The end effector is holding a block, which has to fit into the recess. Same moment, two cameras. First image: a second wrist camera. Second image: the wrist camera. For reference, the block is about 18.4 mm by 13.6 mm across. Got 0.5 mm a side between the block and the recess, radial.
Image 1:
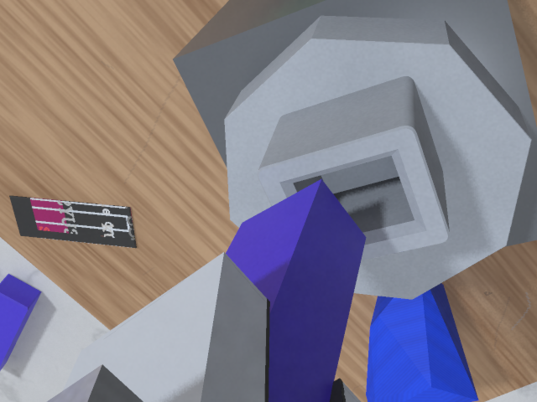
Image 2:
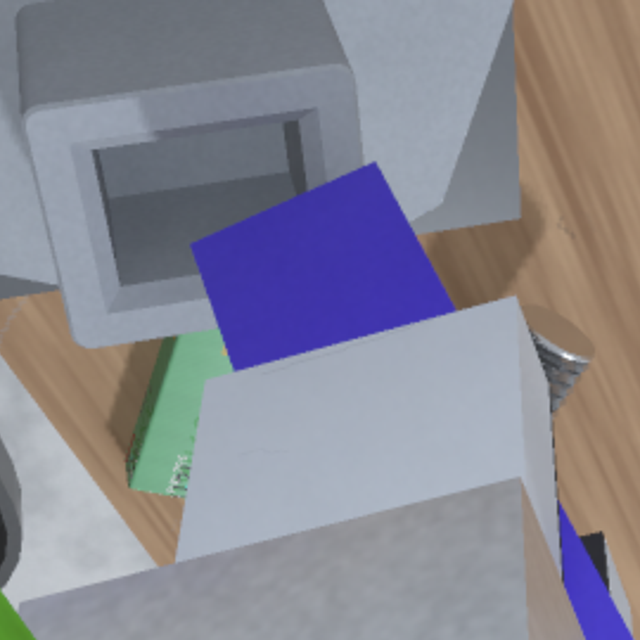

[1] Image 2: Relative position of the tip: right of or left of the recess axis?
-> right

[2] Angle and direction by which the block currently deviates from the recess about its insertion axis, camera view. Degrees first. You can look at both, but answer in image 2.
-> 15° counterclockwise

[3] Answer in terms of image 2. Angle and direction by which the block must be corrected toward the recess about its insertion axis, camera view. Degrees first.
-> 15° clockwise

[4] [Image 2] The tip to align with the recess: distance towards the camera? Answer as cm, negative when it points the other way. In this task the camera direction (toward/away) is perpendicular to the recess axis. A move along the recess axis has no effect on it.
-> 0.31

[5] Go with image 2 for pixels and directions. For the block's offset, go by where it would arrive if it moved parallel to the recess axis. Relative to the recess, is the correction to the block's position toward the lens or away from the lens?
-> Toward the lens

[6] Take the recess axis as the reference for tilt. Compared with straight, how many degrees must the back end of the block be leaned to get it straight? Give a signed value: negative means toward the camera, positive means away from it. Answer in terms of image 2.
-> -2°
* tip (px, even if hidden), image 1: [303, 227]
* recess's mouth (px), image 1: [353, 206]
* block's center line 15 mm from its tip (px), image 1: [283, 278]
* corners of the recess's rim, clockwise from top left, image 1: [291, 187], [391, 160], [414, 225], [318, 247]
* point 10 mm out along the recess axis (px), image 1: [349, 236]
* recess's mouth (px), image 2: [209, 213]
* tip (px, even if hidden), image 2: [308, 257]
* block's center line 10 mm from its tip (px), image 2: [332, 313]
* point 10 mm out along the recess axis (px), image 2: [221, 264]
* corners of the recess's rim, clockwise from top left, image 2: [92, 158], [301, 128], [318, 264], [121, 295]
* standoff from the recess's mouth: 0.70 cm
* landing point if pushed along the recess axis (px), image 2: [297, 222]
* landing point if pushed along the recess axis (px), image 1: [308, 207]

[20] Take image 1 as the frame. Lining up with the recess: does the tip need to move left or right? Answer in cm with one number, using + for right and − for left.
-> 0.82
